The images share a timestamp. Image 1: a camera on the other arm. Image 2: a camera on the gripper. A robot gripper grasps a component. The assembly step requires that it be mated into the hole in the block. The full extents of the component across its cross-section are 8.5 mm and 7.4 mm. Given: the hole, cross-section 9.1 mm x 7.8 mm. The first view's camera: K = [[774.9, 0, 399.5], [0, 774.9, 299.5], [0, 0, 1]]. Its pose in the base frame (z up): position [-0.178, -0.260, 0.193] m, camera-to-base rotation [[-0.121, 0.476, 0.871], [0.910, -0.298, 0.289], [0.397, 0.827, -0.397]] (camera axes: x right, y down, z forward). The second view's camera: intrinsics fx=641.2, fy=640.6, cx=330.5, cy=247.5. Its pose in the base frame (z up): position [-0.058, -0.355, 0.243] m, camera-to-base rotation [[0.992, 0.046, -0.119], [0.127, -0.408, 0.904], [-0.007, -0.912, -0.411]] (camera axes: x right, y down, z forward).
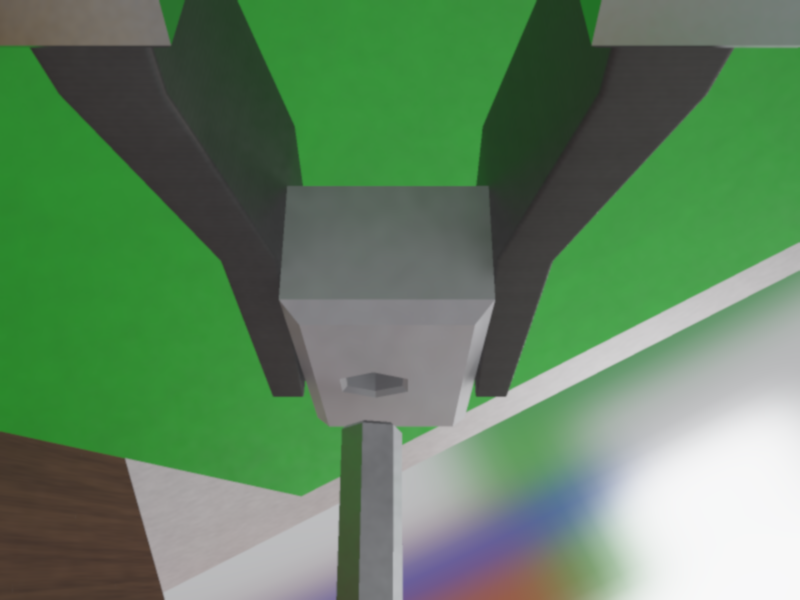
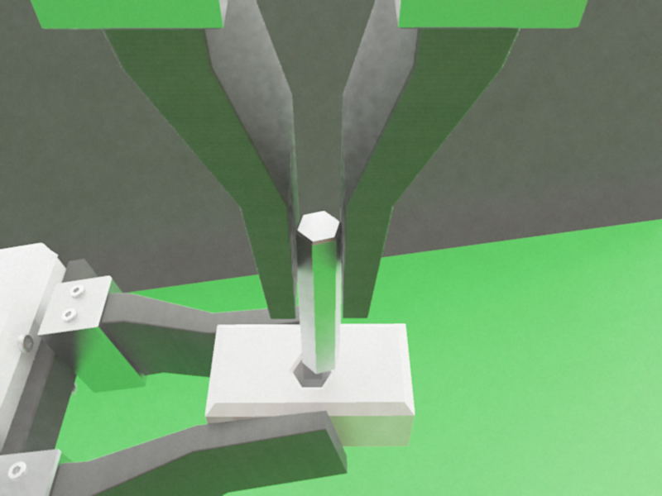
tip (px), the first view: [372, 427]
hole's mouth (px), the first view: [374, 385]
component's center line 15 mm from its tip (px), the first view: [370, 539]
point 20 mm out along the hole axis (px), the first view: [372, 534]
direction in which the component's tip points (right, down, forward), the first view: [0.00, -0.90, 0.43]
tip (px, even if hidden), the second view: [321, 358]
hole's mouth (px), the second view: [312, 370]
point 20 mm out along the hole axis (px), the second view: [310, 318]
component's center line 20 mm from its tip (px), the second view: [320, 303]
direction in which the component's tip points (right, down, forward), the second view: [0.00, 0.67, 0.74]
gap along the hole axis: 5.4 mm
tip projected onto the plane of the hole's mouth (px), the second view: [321, 371]
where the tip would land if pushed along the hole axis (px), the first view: [372, 390]
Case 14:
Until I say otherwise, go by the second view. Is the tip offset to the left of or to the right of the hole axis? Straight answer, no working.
right
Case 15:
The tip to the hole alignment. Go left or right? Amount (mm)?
2.1 mm left
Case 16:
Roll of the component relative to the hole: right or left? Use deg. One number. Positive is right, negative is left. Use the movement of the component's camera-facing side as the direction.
+15.5
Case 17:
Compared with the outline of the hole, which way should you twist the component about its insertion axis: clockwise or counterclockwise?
Twist it clockwise.
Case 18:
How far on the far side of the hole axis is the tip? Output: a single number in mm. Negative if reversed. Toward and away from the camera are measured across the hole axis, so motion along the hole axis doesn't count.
-0.4
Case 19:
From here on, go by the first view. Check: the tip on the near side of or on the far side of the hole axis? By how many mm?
2.1 mm to the far side
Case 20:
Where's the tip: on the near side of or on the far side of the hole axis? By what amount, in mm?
2.1 mm to the far side
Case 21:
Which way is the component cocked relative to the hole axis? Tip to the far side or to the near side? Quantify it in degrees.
0.0°
